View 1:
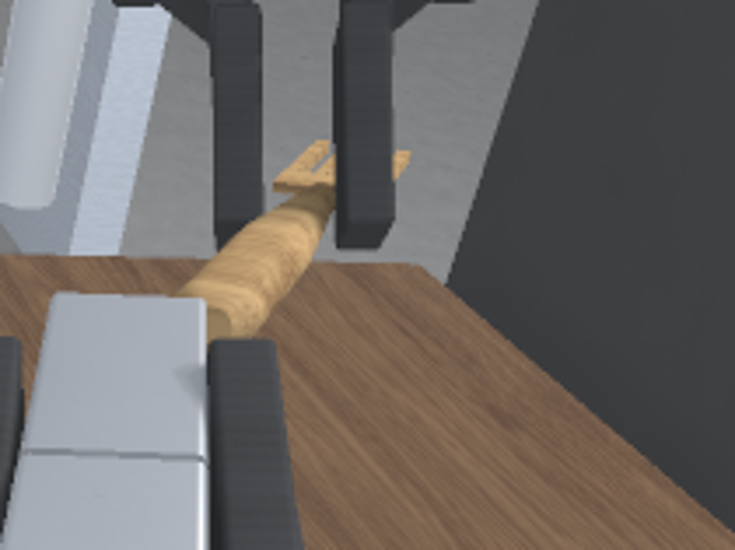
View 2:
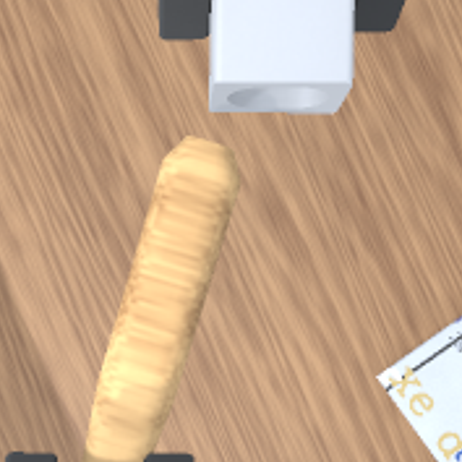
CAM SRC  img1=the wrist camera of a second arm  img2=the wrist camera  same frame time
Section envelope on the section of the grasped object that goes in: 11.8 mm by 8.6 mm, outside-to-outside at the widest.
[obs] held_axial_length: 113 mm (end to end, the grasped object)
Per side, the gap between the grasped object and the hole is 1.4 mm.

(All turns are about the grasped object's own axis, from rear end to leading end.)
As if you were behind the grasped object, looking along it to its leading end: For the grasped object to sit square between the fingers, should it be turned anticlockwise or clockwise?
clockwise
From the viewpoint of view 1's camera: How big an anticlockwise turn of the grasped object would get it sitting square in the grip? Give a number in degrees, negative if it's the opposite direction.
+4
